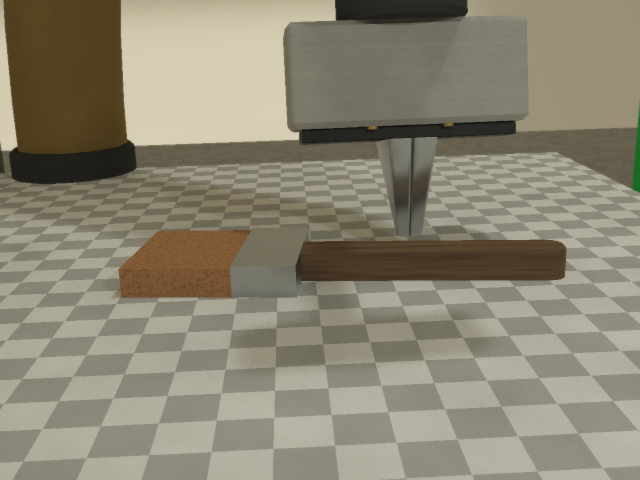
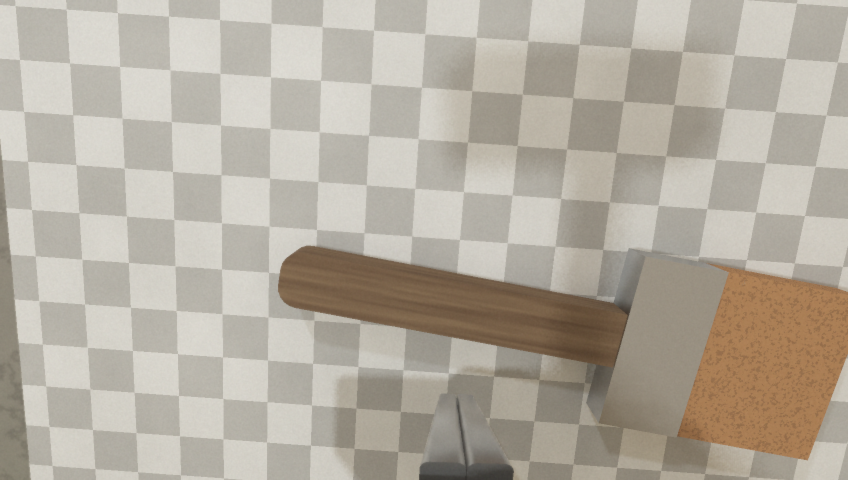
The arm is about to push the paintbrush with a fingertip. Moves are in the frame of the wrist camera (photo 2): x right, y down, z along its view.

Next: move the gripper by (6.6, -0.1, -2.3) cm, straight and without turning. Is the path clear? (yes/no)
yes

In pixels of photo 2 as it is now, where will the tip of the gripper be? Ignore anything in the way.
(689, 420)

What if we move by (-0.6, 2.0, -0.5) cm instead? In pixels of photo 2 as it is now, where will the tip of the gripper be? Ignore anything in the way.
(439, 465)

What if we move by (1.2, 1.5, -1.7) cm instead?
(498, 464)
